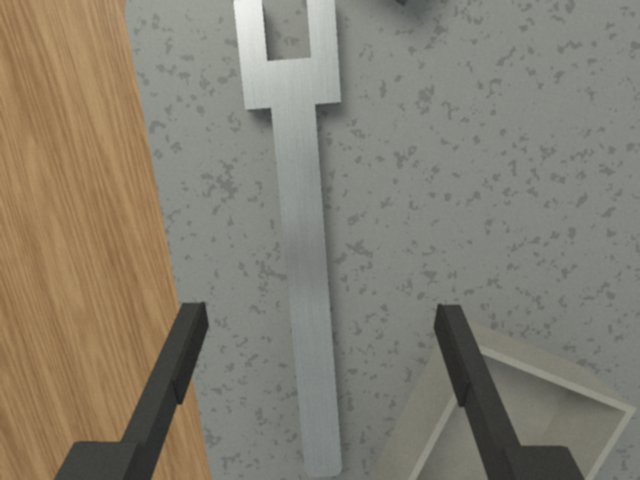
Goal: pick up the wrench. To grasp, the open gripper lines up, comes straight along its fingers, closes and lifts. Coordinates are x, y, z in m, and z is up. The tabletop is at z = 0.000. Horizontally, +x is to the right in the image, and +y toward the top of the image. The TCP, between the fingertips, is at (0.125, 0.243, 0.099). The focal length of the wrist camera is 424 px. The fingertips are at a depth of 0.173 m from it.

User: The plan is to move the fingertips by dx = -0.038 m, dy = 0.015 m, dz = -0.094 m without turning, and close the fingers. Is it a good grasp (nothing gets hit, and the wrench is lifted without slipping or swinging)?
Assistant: Yes.

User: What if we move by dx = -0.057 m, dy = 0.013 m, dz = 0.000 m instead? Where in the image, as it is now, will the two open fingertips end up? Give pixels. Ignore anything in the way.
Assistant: (65, 283) and (295, 285)

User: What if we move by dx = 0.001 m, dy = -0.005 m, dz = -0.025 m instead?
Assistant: (224, 303) and (422, 305)

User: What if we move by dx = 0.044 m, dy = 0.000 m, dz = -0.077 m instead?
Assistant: (317, 266) and (475, 268)

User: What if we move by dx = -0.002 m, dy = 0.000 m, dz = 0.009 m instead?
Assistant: (196, 322) and (436, 324)

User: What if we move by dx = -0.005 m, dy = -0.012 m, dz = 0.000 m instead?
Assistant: (195, 340) and (420, 342)

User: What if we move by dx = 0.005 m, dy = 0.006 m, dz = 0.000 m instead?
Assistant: (220, 299) and (449, 301)

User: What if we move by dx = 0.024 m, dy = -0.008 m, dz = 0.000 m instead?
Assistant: (267, 332) and (492, 334)

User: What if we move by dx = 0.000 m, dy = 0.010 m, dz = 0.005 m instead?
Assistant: (202, 293) and (438, 295)
